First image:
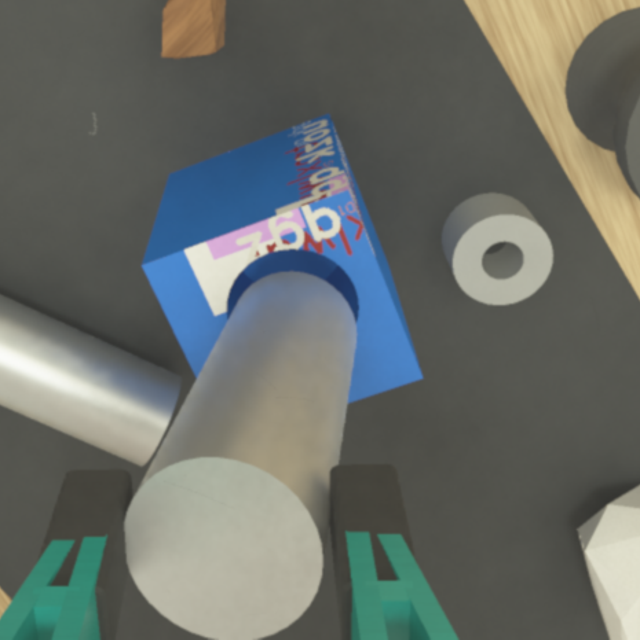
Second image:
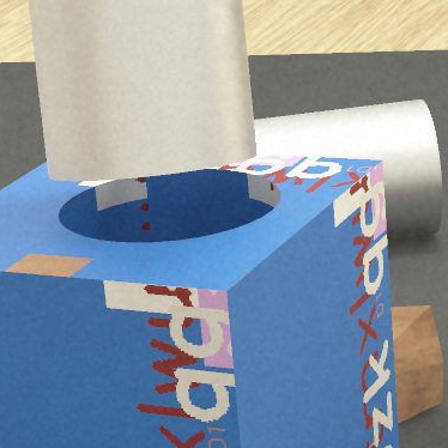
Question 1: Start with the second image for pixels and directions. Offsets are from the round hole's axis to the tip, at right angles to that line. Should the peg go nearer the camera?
No

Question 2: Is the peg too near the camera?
Yes

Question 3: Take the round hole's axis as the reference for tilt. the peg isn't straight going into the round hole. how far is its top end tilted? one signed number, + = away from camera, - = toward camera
+12°

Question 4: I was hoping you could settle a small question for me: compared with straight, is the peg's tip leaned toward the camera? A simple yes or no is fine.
Yes

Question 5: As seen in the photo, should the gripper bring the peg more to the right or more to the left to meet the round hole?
It should bring it more to the right.

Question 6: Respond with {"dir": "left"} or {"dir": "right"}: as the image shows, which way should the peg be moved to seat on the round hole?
{"dir": "right"}

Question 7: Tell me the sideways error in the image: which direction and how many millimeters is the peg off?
Left, 1.7 mm
